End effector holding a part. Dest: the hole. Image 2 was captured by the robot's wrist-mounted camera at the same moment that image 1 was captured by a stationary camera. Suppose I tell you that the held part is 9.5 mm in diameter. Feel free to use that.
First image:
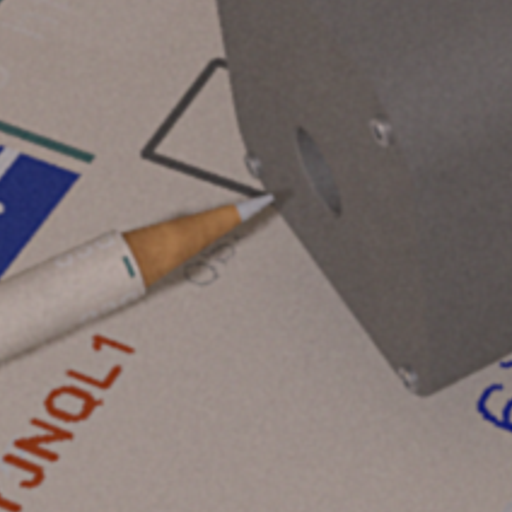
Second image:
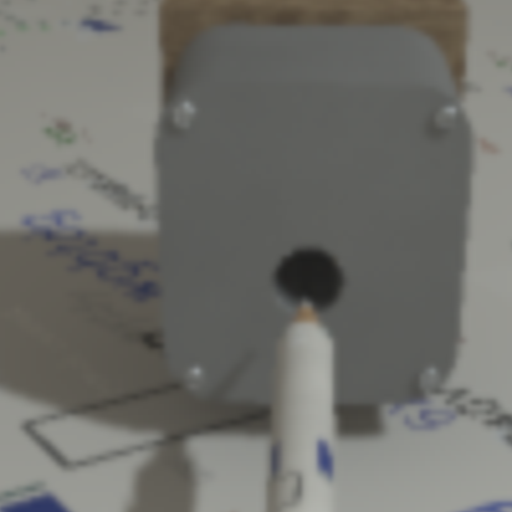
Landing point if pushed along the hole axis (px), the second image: (305, 288)
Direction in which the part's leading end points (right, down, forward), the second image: [0.02, -0.53, 0.84]
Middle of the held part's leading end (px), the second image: (305, 302)
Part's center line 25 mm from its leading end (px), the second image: (304, 357)
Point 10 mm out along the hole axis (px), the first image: (250, 203)
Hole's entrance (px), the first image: (316, 171)
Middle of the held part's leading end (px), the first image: (272, 197)
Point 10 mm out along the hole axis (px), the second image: (308, 302)
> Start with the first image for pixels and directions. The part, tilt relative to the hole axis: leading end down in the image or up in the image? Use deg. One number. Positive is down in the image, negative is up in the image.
1
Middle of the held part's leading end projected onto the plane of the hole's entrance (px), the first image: (316, 176)
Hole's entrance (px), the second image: (308, 282)
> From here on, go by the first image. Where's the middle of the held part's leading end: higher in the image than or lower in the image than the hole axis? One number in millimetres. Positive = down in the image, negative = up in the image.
0.5
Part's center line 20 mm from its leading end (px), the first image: (136, 259)
